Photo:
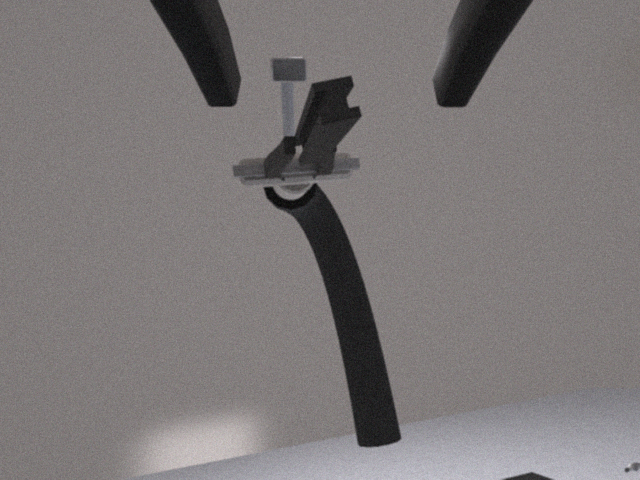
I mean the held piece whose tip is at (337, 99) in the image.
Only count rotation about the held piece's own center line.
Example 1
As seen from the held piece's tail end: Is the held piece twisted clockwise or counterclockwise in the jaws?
clockwise
